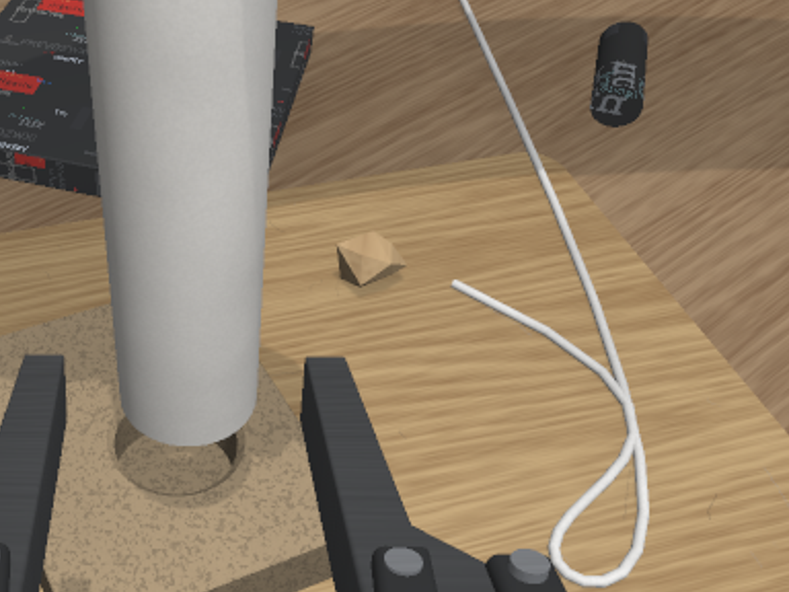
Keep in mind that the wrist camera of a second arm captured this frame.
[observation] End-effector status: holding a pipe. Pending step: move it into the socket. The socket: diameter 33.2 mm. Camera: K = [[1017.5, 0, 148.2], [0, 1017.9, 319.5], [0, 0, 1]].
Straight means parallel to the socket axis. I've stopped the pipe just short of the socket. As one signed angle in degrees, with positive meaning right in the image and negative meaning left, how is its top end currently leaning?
-3°
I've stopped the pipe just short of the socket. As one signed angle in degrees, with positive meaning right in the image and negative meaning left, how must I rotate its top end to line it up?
3°
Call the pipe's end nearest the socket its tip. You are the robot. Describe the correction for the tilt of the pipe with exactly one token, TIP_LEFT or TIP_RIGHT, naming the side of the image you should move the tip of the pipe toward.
TIP_LEFT
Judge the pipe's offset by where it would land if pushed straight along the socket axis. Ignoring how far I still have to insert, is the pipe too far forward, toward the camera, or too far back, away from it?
It's too far forward.
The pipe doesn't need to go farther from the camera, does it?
Yes, it does.
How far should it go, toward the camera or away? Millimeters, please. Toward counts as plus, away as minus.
-9 mm
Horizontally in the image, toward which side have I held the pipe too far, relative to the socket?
The right.
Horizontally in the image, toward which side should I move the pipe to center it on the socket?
The left.
